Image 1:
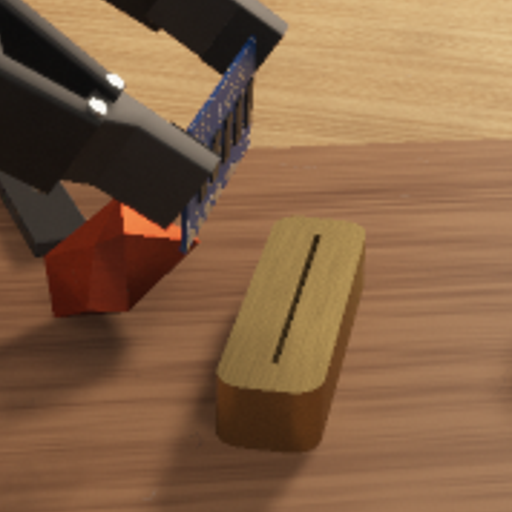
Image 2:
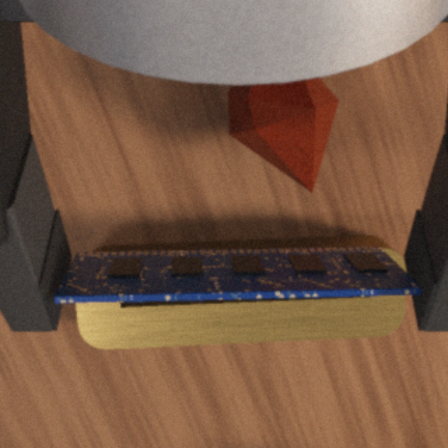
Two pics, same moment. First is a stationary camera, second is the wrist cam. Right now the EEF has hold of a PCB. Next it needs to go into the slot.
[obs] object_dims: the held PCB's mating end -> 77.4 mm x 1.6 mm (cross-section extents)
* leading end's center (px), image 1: (217, 195)
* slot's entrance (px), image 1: (297, 294)
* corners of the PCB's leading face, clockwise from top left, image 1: (243, 146), (248, 147), (187, 250), (181, 250)
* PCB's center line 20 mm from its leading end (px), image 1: (220, 129)
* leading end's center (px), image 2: (230, 252)
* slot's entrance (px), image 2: (245, 299)
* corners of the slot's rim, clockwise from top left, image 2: (124, 301), (366, 291), (365, 297), (125, 307)
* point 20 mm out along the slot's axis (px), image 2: (249, 320)
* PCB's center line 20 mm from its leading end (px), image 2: (236, 275)
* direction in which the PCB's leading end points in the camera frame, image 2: [-0.08, -0.33, 0.94]
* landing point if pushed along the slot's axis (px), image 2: (227, 227)
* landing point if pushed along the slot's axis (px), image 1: (215, 294)

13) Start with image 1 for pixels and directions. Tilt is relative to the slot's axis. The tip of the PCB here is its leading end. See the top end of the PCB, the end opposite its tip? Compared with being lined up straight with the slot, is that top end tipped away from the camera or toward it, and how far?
Away from the camera, 2 degrees.

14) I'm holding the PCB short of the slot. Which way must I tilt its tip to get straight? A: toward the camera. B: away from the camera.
B

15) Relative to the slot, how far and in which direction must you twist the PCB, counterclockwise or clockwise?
Twist it 2° counterclockwise.

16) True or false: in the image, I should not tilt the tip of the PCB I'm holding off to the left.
True

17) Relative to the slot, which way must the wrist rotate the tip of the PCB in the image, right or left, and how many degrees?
Right, 2 degrees

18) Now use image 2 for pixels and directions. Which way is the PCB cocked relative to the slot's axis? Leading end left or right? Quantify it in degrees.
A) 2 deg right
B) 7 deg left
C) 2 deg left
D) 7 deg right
C
